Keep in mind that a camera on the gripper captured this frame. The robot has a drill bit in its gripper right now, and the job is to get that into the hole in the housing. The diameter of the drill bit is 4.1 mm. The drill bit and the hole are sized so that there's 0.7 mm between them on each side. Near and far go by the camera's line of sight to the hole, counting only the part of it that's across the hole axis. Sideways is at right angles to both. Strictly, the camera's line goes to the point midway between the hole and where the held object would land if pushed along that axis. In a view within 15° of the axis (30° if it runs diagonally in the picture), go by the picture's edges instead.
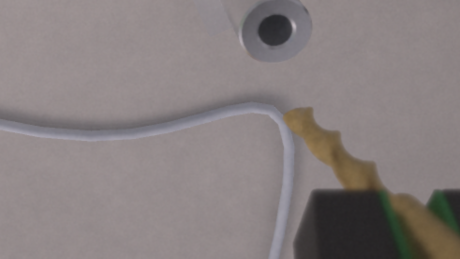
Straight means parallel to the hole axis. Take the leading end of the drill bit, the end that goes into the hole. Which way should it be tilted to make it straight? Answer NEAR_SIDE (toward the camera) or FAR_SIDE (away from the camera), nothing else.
NEAR_SIDE
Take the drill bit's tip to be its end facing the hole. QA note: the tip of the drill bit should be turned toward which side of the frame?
Right
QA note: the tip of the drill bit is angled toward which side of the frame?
Left
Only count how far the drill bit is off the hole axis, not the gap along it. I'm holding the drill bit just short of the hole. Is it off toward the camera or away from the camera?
It's off away from the camera.
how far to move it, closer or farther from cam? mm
closer, 1.9 mm
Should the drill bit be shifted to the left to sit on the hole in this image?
No
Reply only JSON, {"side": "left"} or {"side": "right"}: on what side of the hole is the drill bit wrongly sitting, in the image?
{"side": "left"}
